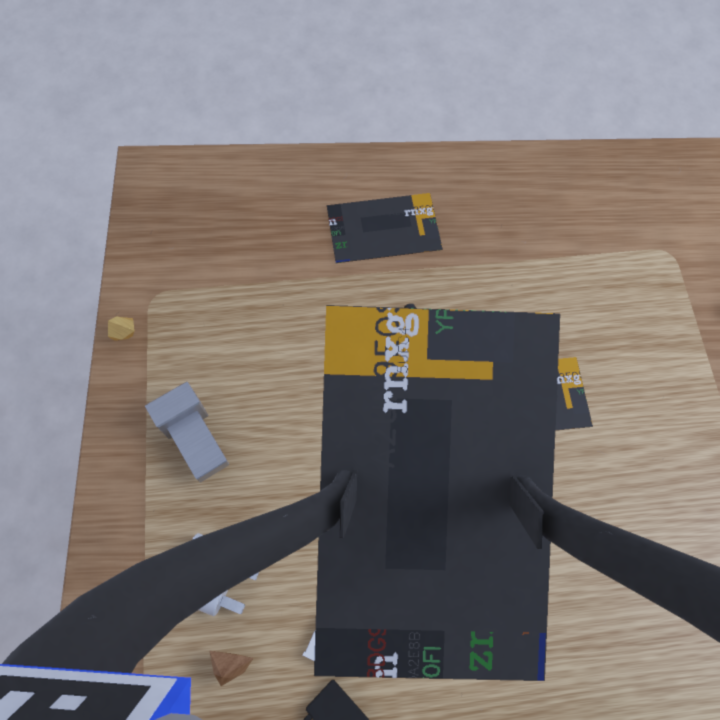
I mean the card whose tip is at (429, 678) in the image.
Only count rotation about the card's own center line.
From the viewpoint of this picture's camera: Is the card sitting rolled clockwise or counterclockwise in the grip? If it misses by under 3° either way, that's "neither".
Counterclockwise
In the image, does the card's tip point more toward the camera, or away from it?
Away
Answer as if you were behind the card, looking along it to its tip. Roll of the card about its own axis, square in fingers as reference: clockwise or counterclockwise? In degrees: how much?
Counterclockwise, 6°
